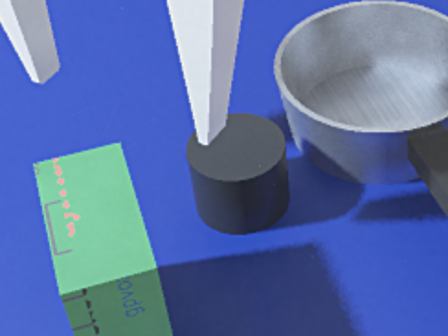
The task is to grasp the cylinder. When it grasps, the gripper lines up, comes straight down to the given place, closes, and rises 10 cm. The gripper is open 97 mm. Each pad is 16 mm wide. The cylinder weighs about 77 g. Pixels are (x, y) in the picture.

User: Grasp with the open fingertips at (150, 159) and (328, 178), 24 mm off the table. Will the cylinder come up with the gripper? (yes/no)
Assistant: yes
